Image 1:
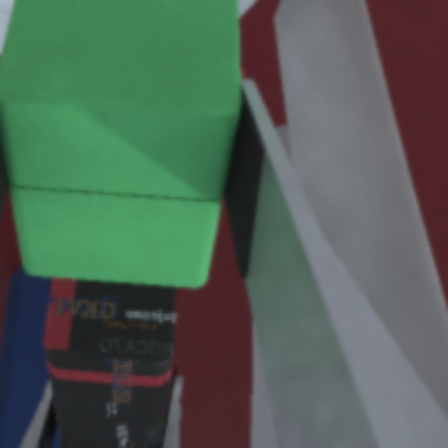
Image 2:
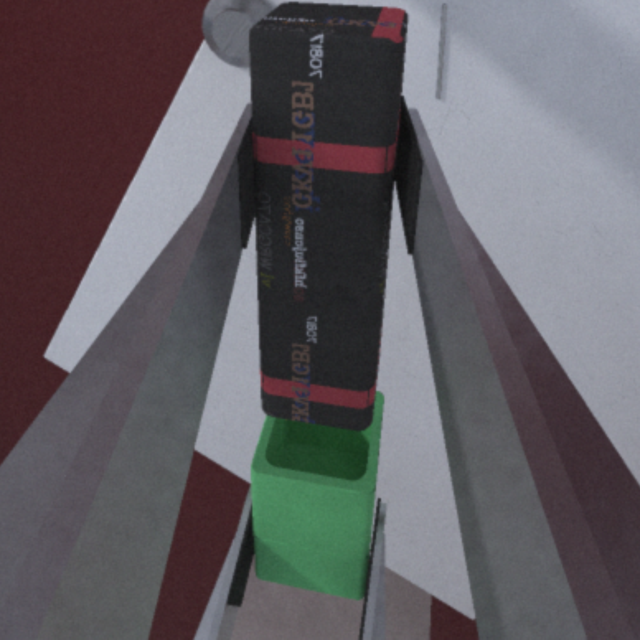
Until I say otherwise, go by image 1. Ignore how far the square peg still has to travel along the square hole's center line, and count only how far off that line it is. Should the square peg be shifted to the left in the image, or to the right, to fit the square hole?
It should be shifted to the right.
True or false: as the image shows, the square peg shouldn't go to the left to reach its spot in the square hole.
True
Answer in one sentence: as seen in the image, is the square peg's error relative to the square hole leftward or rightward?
Its error is leftward.
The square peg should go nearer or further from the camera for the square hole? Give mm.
Further, 7.0 mm.
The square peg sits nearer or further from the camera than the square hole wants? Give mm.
Nearer, 7.0 mm.
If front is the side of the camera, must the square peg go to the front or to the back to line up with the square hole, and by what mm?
To the back, 7.0 mm.
